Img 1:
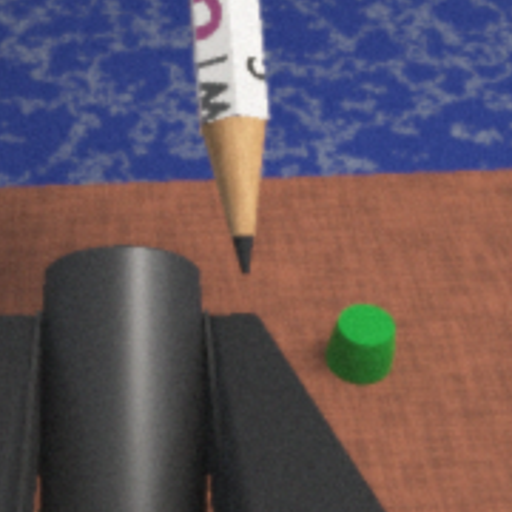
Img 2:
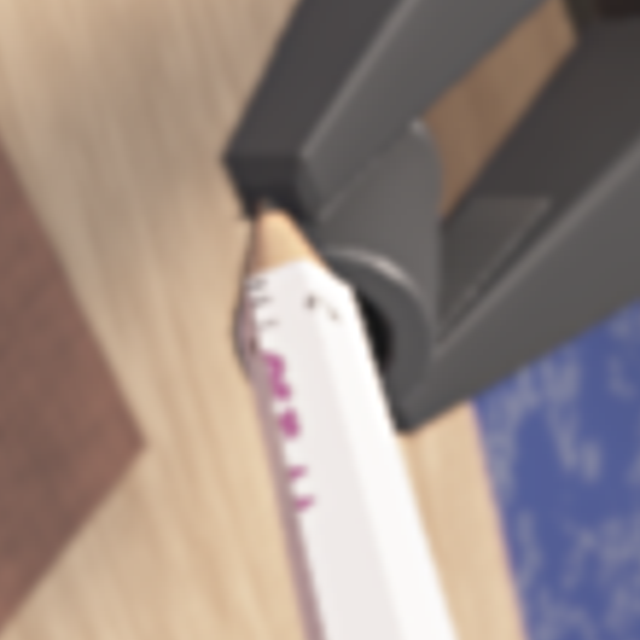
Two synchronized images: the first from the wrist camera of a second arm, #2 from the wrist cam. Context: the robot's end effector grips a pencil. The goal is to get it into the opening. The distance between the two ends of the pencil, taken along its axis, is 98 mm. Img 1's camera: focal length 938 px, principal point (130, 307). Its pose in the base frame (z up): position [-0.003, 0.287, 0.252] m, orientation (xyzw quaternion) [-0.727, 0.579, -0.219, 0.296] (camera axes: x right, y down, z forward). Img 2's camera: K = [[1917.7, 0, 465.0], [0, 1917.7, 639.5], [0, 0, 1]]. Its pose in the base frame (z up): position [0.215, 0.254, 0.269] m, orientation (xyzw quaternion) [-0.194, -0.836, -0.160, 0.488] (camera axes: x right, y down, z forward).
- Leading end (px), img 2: (266, 204)
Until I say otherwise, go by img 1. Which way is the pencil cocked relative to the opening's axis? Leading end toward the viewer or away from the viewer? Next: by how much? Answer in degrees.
11 degrees away
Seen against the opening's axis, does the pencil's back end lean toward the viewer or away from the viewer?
Toward
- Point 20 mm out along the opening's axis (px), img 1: (121, 128)
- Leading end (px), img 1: (245, 274)
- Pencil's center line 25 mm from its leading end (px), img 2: (303, 352)
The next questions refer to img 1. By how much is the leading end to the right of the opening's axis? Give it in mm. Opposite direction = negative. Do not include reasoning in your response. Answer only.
15.0
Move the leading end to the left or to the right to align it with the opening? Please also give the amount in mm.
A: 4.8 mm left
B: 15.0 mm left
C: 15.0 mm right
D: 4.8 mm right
B
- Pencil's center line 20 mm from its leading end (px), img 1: (232, 116)
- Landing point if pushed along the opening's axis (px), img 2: (266, 202)
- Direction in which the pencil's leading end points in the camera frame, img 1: [0.07, 0.99, -0.14]
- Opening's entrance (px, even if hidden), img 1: (122, 274)
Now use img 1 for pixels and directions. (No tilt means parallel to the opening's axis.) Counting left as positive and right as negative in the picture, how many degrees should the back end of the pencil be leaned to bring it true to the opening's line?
-3°
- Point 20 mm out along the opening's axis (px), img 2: (319, 466)
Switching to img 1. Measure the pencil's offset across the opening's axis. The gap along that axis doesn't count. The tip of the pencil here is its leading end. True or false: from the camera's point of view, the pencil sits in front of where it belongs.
False
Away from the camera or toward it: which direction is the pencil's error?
Away from the camera.
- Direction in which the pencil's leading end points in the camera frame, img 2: [-0.19, -0.63, 0.75]
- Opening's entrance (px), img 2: (333, 342)
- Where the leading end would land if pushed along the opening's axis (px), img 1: (245, 276)
